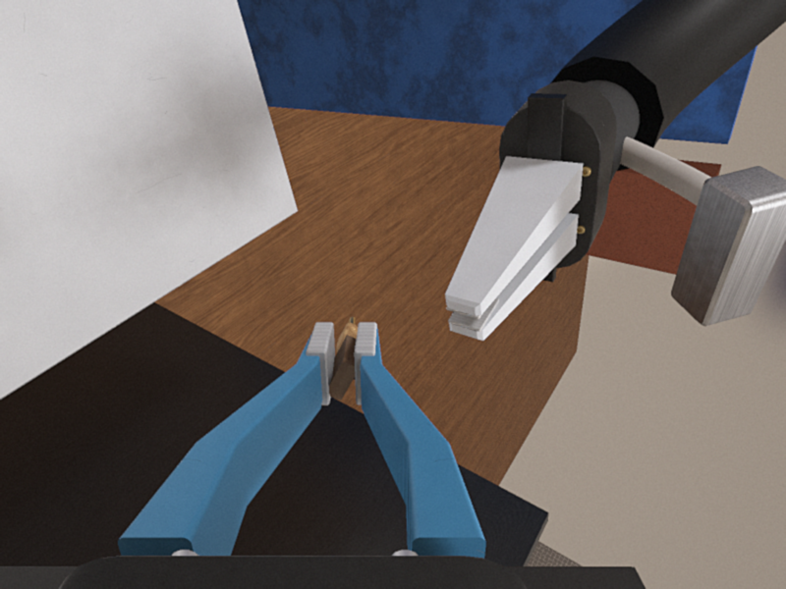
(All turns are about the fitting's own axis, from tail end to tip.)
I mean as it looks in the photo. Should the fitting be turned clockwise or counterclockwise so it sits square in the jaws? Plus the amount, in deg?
27° counterclockwise
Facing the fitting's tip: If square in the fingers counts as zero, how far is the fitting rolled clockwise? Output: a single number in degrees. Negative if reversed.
-27
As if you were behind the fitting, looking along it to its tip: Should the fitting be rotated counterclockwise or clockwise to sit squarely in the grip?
Counterclockwise
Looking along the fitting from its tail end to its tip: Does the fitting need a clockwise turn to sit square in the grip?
No
